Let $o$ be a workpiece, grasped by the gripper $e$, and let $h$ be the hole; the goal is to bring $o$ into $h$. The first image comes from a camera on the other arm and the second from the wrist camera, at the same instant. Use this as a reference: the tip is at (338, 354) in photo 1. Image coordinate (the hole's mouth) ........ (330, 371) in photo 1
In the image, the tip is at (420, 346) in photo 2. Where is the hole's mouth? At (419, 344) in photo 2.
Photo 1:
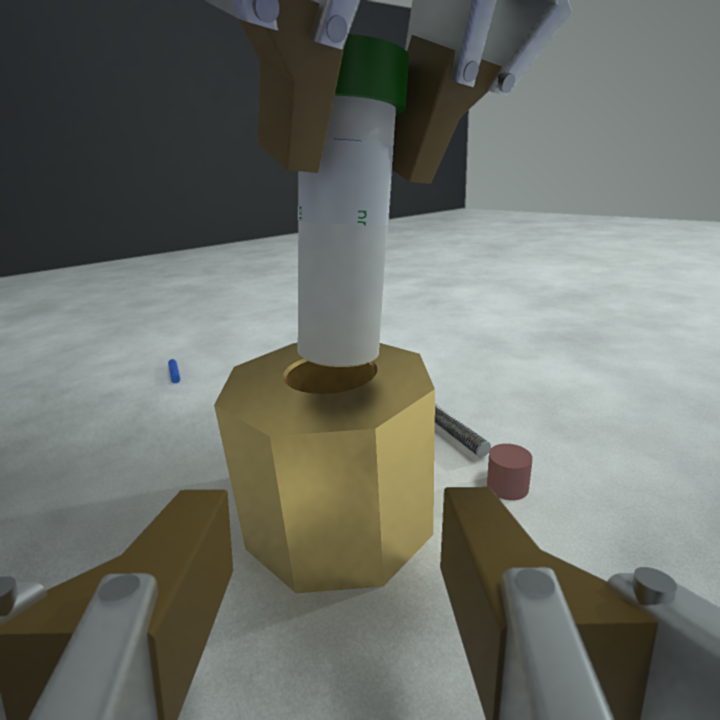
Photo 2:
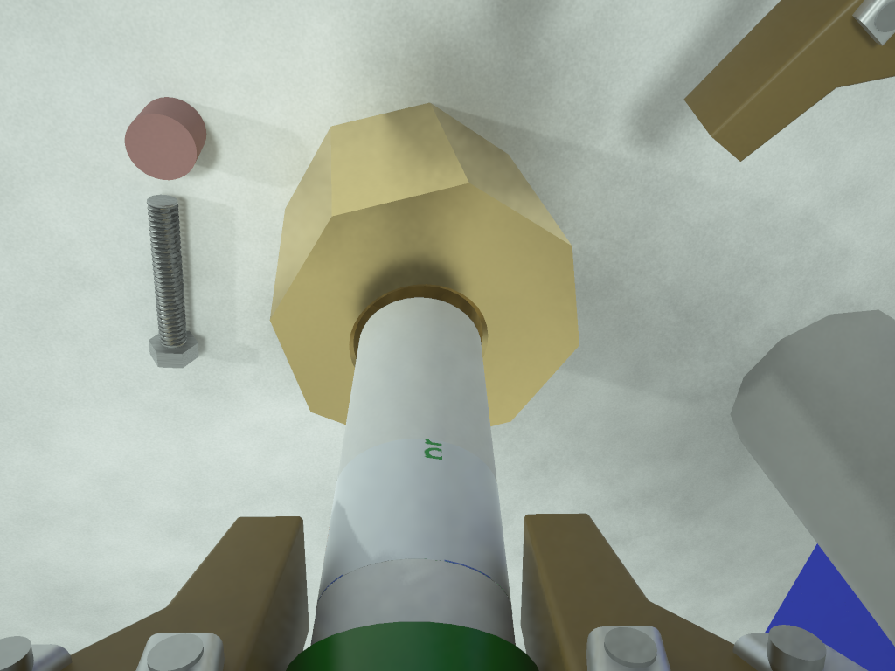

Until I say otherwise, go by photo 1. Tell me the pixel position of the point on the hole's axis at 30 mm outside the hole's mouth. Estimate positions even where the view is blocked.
(322, 284)
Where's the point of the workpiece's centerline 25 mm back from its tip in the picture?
(341, 277)
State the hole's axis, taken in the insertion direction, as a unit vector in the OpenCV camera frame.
[0.06, 0.91, 0.40]
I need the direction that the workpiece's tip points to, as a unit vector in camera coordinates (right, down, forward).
[-0.05, 0.94, 0.33]
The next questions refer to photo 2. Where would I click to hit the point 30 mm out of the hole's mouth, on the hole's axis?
(438, 436)
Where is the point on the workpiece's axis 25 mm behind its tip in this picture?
(418, 427)
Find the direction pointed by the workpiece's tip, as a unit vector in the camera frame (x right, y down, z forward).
[-0.02, -0.58, 0.82]
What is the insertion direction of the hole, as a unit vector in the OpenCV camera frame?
[-0.15, -0.58, 0.80]
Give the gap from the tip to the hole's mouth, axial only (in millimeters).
7.7
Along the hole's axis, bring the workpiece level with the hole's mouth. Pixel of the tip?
(416, 326)
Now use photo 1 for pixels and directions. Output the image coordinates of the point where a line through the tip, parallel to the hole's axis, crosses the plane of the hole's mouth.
(340, 375)
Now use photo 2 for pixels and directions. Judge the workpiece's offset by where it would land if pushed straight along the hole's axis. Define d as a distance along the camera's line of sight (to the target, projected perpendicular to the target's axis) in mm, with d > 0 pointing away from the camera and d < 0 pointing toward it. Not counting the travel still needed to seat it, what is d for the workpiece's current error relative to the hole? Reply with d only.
-5.1
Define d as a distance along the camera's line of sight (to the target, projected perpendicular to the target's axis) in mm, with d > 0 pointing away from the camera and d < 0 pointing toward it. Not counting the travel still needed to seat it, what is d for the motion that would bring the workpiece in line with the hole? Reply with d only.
5.1
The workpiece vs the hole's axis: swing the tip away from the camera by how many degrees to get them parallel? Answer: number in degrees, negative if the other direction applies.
-1
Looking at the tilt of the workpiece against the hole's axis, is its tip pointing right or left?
Right
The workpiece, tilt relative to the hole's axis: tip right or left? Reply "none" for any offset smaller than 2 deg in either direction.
Right
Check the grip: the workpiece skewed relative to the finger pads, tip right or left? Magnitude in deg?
0 deg
